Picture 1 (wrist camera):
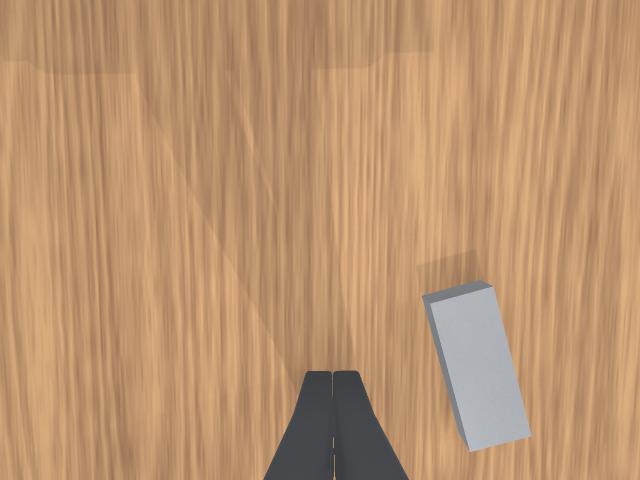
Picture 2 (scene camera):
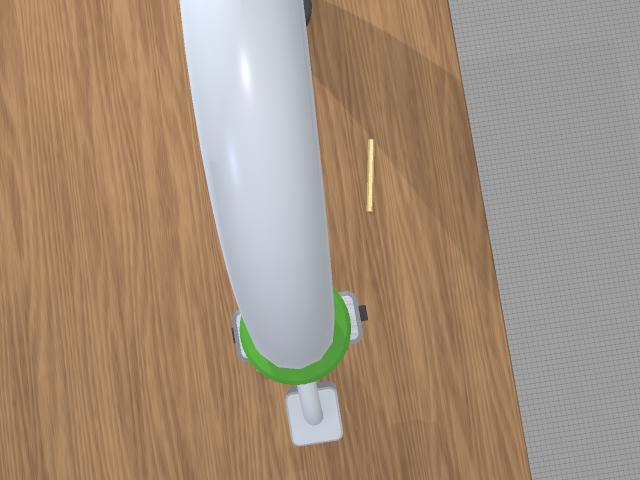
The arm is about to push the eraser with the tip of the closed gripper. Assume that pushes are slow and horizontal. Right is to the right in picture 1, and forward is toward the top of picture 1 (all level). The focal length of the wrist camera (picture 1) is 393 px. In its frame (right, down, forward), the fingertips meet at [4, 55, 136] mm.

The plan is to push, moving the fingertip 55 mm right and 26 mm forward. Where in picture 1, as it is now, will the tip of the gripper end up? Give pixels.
[494, 328]

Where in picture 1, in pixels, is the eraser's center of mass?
[474, 363]

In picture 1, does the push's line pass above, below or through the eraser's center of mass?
Above it

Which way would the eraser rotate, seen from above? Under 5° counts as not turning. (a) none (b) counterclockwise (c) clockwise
c
